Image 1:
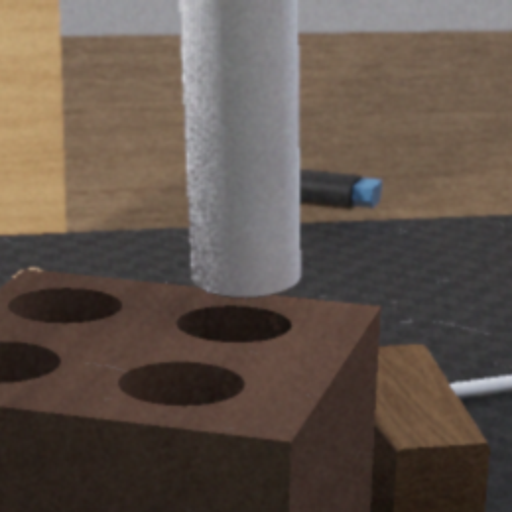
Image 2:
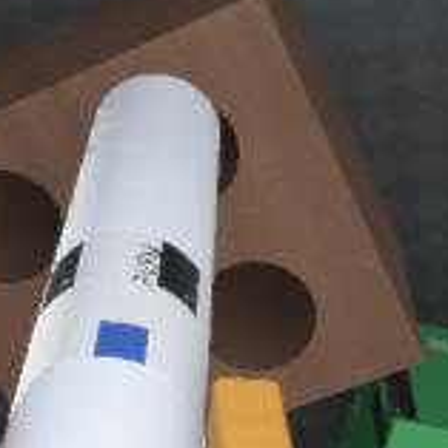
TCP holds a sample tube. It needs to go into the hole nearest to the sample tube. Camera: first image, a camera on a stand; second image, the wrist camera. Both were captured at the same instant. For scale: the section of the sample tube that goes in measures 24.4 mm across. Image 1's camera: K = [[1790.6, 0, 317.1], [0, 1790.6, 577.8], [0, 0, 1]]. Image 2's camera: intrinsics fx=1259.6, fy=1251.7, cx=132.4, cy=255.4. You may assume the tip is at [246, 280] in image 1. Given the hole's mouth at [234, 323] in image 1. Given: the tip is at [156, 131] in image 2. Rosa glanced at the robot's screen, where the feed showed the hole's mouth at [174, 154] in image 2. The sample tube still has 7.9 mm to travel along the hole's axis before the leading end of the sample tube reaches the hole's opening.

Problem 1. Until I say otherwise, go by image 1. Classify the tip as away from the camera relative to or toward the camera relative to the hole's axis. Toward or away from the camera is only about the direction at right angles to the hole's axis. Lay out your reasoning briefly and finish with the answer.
Image 1: tip at [246, 280], hole at [234, 323]
Image 2: tip at [156, 131], hole at [174, 154]
Let g be the gap along the axis, d the offset away from image 1's camera, and s the offset to the right in image 1
s ≈ 2.5 mm
In image 1 it looks 9.8 mm out along the axis: 0.95 g + 0.32 d = 9.8
In image 2 it looks -4.3 mm across the axis (right is positive): -0.79 d + 0.61 s = -4.3
Solving: g = 7.8 mm, d = 7.4 mm
=> away
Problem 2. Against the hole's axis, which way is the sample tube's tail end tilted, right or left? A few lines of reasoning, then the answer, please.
Tip at [246, 280]
50 mm back along its center line: [240, 57]
If it were straight, that would be at [250, 53]
The difference has a component of 9.8 px left
At about 4.71 px/mm, that's 9.8 / 4.71 = 2.1 mm
Its tail end leans asin(2.1 / 50) = 2° that way, so its tip points right
=> left
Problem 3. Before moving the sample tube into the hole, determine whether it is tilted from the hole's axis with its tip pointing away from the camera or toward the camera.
away
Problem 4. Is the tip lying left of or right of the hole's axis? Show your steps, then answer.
Tip at [246, 280], hole at [234, 323]
Gap along the axis ≈ 7.9 mm
Pushed straight in, it lands at [245, 313]
Its miss has a component of 11.2 px right
Scale that way ≈ 4.43 px/mm
Offset = 11.2 / 4.43 = 2.5 mm
=> right
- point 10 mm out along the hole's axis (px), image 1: [234, 280]
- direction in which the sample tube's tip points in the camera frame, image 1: [0.00, 0.86, 0.52]
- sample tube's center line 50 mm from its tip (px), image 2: [136, 253]
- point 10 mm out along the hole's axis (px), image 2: [170, 171]
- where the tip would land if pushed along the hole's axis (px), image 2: [160, 119]
